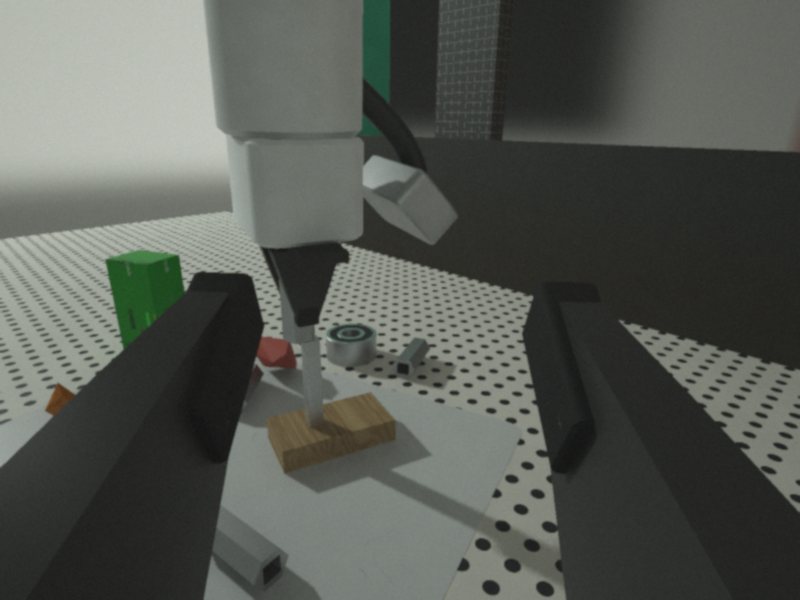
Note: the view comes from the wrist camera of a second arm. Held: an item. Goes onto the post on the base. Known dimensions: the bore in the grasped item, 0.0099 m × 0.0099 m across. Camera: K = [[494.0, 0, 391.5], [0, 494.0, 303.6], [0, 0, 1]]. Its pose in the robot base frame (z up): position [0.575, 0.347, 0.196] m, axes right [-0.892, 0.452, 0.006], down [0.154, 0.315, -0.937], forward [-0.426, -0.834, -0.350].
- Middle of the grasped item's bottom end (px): [299, 337]
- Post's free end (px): [310, 338]
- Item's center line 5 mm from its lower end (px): [298, 329]
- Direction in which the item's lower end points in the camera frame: [-0.03, 0.92, 0.39]
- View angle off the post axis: 66°
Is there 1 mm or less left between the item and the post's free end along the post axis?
Yes
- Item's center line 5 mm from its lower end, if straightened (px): [298, 329]
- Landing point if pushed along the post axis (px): [299, 338]
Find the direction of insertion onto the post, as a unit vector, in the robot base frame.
[0.00, 0.00, -1.00]
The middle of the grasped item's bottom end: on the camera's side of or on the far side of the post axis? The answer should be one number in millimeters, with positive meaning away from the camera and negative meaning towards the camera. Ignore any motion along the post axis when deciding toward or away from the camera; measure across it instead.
1.9
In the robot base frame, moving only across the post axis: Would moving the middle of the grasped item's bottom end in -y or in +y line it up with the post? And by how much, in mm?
+y, 3.6 mm
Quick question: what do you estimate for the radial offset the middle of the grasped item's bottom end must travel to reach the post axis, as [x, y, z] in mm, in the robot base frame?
[-5.6, 3.6, 0.0]
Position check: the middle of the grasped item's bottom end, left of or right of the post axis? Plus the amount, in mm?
Left, 6.3 mm
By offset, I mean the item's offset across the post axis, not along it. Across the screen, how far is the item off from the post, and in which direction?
6.3 mm to the left
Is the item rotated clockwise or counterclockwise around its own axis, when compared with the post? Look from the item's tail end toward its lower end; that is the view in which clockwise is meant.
Counterclockwise
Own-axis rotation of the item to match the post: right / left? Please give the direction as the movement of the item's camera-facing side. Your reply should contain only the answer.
Left
